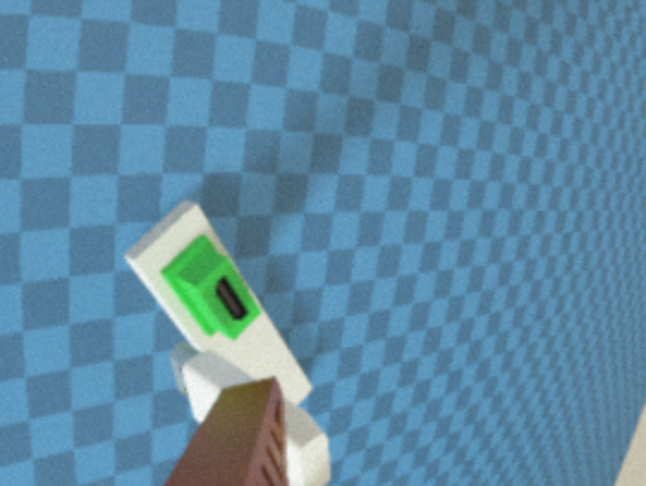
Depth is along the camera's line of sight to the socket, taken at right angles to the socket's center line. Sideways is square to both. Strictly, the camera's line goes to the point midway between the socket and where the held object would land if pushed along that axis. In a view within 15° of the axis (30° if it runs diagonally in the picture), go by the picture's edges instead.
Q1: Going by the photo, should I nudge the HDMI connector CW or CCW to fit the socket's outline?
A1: Nudge it 20.6° CCW.
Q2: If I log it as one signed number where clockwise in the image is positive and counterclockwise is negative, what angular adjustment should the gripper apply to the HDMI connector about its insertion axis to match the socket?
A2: -20.6°
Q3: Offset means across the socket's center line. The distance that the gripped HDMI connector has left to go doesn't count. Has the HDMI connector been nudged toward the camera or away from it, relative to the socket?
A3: Toward it
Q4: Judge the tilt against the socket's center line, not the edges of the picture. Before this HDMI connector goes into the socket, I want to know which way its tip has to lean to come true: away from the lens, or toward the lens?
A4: Away from the lens
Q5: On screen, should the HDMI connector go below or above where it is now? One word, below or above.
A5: above
